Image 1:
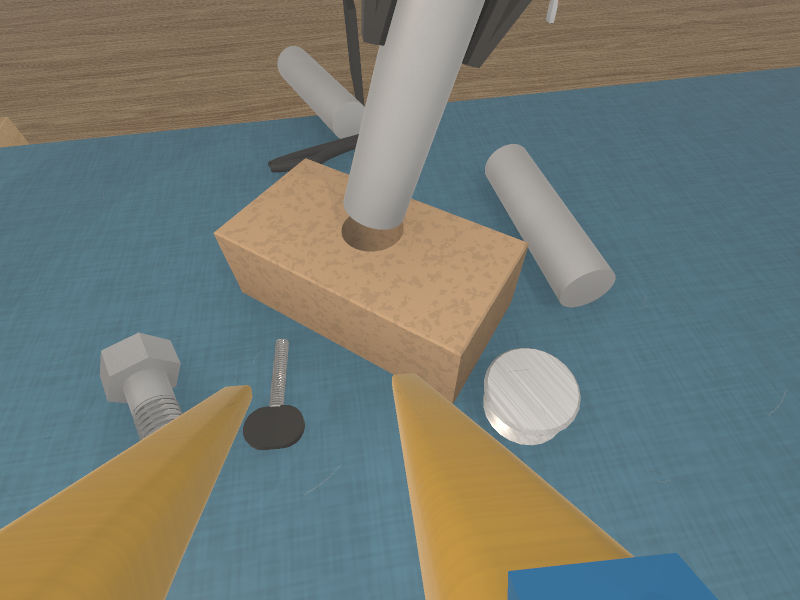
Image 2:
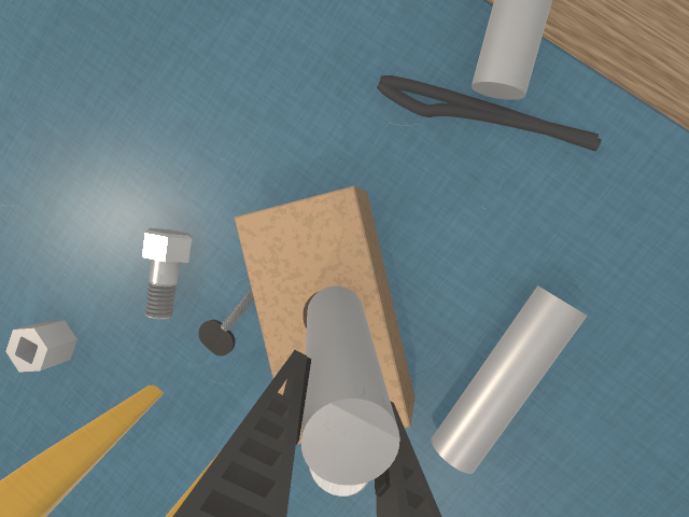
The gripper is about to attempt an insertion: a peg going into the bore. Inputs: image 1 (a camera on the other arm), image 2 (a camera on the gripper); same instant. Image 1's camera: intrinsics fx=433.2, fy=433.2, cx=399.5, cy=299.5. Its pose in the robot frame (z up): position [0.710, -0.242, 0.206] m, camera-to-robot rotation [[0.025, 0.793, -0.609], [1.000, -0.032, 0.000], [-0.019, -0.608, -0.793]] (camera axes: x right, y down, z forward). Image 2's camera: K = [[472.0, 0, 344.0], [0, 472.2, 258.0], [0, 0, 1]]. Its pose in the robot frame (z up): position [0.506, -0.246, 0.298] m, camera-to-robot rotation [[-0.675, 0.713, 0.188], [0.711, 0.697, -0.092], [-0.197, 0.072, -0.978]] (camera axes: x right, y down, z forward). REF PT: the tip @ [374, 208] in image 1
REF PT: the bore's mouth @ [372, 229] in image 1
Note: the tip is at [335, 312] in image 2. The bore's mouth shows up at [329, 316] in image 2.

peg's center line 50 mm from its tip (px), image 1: [409, 91]
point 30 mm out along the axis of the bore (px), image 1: [366, 169]
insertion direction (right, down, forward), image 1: [0.02, 0.61, 0.79]
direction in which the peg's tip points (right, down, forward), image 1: [-0.28, 0.63, 0.72]
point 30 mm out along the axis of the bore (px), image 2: [312, 330]
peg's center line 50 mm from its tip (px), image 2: [341, 361]
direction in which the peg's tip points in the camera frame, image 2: [-0.06, -0.24, 0.97]
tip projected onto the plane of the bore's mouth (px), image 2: [338, 310]
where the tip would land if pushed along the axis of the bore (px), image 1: [375, 220]
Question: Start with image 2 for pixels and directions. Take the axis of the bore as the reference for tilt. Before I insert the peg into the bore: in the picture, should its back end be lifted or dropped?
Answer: Lifted
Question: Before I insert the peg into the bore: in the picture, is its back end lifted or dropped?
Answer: Dropped
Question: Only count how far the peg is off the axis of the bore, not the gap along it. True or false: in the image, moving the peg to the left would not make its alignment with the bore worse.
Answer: True
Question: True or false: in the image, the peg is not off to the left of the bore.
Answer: True
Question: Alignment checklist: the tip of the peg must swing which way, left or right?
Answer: right
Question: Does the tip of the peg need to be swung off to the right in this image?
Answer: Yes.
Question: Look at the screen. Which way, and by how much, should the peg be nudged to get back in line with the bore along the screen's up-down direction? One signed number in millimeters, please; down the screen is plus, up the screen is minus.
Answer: +3 mm
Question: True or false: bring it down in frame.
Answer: True
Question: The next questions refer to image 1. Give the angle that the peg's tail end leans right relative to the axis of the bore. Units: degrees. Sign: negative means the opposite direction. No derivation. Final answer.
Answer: 17.6
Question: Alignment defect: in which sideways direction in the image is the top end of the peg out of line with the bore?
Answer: Right
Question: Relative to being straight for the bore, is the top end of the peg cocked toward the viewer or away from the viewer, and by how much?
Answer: Away from the viewer, 1.8°
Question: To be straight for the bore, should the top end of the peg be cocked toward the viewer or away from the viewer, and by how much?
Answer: Toward the viewer, 1.8°
